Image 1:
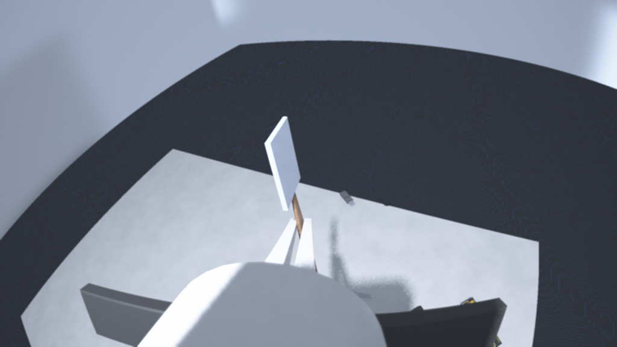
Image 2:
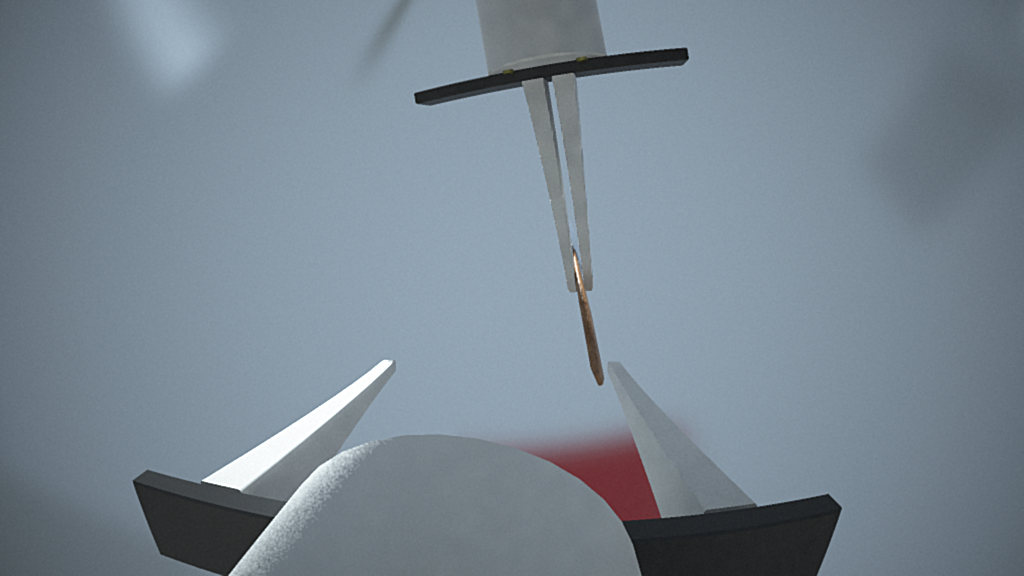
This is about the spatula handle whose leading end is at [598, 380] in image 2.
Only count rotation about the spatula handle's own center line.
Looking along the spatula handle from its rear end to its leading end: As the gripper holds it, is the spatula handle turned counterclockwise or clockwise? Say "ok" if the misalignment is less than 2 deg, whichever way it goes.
Clockwise

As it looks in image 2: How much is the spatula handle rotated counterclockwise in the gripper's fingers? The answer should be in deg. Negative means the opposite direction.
9.0

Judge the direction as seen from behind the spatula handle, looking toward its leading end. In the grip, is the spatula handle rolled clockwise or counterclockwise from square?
Clockwise

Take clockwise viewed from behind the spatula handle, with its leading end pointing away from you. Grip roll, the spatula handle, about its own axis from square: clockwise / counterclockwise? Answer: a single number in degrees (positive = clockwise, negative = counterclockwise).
9.0
